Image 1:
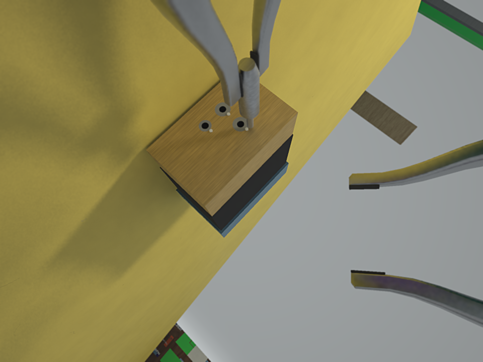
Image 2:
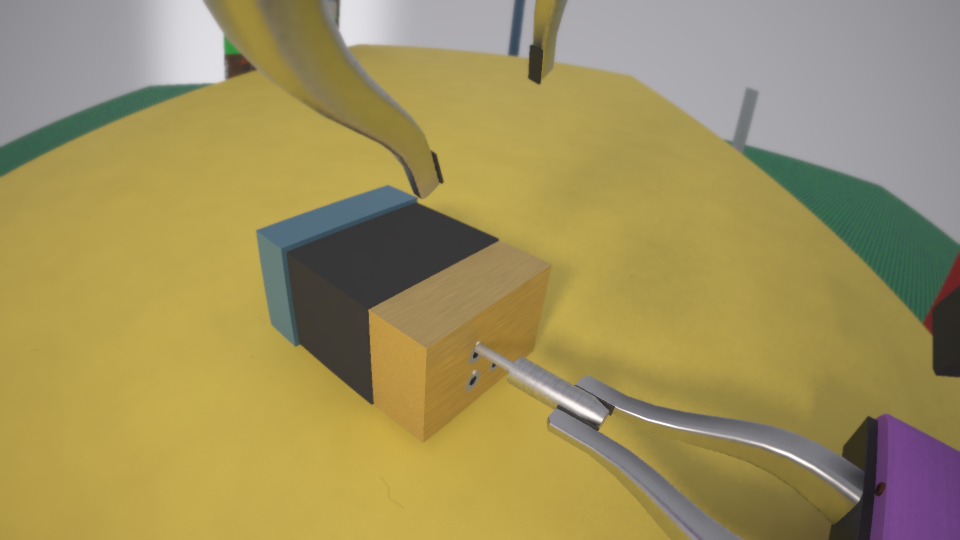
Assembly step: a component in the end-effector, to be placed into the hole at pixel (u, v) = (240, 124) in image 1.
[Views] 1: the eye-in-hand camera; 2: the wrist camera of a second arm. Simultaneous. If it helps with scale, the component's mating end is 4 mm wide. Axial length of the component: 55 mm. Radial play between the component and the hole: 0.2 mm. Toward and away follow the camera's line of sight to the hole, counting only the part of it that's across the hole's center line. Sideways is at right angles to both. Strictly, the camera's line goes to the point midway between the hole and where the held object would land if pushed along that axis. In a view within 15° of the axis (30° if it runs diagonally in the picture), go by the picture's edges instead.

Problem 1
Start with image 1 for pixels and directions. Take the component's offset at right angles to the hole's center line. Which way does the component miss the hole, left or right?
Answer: right
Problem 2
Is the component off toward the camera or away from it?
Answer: toward
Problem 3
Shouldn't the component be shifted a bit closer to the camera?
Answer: No
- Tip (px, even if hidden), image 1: [250, 125]
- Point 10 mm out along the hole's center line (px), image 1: [239, 115]
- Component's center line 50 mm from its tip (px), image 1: [247, 71]
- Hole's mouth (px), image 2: [476, 353]
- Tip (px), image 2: [476, 347]
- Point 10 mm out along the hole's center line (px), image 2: [496, 365]
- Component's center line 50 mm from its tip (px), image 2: [591, 413]
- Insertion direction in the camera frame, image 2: [-0.78, -0.39, 0.49]
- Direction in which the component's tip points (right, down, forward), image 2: [-0.78, -0.39, 0.48]
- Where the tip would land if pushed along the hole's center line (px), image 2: [473, 345]
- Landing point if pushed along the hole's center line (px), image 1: [250, 127]
